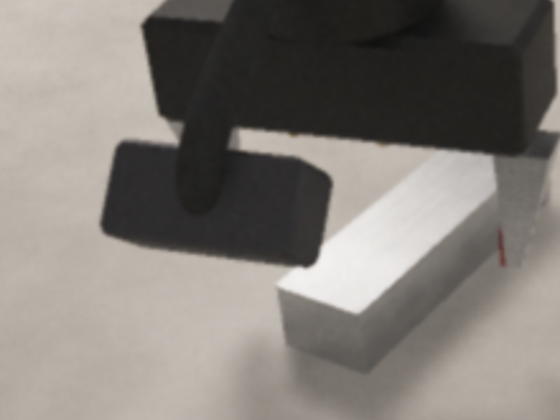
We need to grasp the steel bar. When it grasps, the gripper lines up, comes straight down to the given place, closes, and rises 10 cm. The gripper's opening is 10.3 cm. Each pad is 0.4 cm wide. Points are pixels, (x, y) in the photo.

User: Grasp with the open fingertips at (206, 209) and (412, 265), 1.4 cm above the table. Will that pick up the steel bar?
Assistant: No.
